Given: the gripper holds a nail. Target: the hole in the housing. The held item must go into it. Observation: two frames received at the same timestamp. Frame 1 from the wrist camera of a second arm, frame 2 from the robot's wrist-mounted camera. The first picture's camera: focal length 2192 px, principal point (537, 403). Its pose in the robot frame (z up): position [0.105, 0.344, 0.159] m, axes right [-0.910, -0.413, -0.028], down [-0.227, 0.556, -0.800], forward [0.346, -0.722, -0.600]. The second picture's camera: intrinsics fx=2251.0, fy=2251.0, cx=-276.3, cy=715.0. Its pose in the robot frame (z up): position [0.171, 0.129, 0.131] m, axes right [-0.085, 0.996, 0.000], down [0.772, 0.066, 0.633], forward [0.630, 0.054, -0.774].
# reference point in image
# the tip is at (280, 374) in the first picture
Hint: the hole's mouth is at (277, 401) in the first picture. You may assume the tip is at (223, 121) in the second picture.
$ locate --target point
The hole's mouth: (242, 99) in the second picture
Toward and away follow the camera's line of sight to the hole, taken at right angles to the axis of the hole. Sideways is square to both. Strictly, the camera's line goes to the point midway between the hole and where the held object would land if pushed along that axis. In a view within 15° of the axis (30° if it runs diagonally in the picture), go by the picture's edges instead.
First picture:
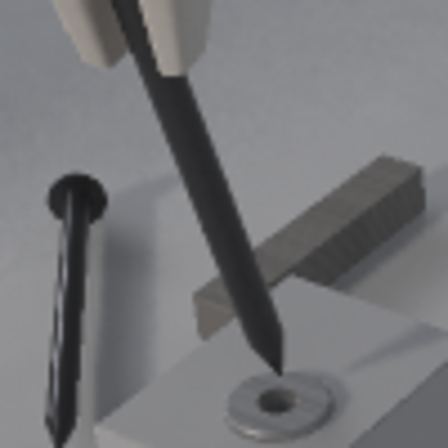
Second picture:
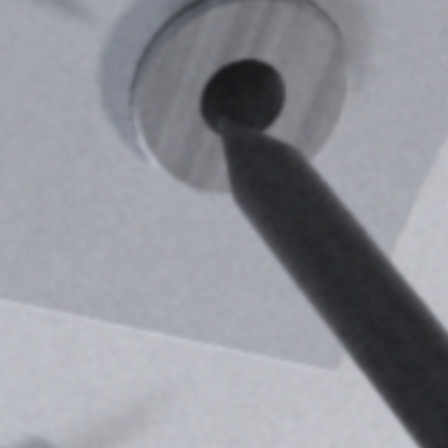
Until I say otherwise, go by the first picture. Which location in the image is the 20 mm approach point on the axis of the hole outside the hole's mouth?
(260, 262)
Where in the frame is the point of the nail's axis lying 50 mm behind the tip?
(154, 52)
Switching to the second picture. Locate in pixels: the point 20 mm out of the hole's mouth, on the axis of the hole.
(309, 255)
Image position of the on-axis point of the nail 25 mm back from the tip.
(407, 356)
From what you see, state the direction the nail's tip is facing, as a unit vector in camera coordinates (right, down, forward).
[-0.23, -0.67, 0.70]
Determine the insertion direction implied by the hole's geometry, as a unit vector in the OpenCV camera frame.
[0.00, -0.63, 0.77]
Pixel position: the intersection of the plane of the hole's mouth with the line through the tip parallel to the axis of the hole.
(215, 101)
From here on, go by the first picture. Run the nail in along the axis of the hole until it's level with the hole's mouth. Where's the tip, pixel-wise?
(282, 393)
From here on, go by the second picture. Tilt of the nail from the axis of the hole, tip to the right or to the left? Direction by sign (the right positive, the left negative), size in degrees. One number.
-9.5
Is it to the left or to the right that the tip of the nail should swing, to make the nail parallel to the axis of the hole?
right
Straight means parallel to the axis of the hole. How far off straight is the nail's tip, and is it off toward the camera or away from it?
10.2°, toward the camera
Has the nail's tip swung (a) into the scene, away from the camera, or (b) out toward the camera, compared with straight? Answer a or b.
b
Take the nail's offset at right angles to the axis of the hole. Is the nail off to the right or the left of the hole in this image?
The left
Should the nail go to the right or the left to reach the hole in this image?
The right
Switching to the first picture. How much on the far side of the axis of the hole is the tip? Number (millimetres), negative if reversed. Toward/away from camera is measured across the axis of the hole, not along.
1.5
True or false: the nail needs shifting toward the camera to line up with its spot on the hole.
True
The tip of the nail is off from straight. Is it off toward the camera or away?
away
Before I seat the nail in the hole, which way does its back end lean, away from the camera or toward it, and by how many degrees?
Toward the camera, by 9.4 degrees.
